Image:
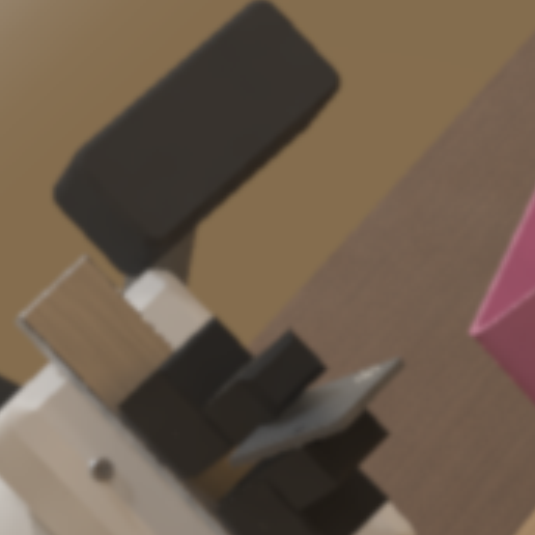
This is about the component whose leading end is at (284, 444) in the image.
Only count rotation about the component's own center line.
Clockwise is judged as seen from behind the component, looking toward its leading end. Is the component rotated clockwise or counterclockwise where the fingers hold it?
counterclockwise

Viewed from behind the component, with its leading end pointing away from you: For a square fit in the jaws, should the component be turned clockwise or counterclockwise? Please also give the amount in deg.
19° clockwise
